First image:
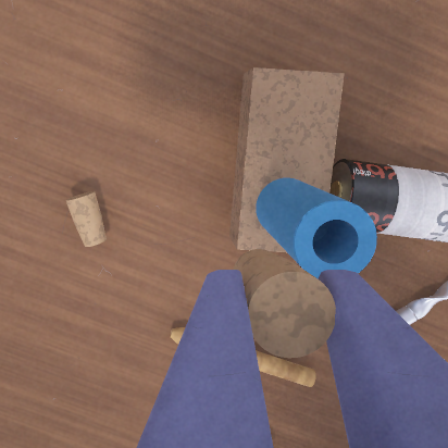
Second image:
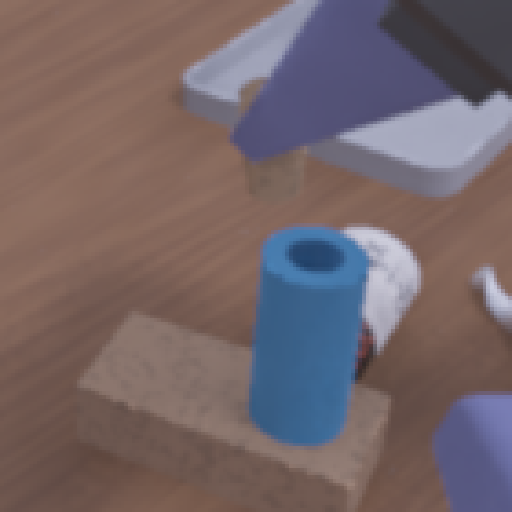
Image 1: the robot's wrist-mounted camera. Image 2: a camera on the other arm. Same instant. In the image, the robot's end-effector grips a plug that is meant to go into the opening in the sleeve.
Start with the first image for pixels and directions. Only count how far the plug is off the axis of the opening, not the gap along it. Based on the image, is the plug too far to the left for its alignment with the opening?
Yes
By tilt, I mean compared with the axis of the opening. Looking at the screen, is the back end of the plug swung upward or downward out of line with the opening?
upward
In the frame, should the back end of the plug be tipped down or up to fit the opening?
down
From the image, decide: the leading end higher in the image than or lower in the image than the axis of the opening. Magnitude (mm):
Higher, 4.4 mm
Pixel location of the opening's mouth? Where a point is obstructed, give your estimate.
x=335, y=241
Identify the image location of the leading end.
x=257, y=273
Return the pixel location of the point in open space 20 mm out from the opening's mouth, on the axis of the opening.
x=363, y=261
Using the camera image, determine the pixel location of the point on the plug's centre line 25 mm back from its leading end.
x=291, y=314
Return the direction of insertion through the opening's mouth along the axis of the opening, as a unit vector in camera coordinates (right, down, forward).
[0.00, -0.15, 0.99]
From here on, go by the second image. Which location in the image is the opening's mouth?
x=315, y=255
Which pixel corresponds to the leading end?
x=273, y=189
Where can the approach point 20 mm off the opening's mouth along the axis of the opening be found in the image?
x=323, y=193
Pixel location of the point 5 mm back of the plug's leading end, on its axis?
x=274, y=170
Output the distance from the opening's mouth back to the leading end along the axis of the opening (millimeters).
42.0 mm
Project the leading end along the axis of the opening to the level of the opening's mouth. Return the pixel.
x=260, y=329
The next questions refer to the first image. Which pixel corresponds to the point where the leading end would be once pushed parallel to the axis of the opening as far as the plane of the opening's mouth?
x=230, y=228
